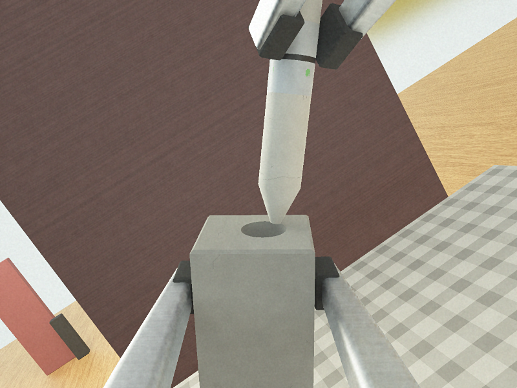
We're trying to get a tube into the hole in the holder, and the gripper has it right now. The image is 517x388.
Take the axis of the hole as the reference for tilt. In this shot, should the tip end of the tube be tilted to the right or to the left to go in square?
It should be tilted to the right.

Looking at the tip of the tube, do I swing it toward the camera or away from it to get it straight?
Away

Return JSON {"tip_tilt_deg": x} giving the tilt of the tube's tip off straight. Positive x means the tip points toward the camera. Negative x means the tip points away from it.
{"tip_tilt_deg": 5}

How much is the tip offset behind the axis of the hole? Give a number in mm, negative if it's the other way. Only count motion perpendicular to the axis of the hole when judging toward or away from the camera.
4.8

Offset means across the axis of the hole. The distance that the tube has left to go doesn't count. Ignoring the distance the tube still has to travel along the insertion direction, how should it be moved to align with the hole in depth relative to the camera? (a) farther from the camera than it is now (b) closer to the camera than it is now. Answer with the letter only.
b

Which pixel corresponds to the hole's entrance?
[263, 229]

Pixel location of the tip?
[275, 222]

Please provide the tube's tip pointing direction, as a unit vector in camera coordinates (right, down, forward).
[-0.10, 0.97, 0.21]

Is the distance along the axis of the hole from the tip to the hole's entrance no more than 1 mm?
Yes

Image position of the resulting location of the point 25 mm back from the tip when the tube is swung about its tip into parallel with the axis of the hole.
[274, 148]
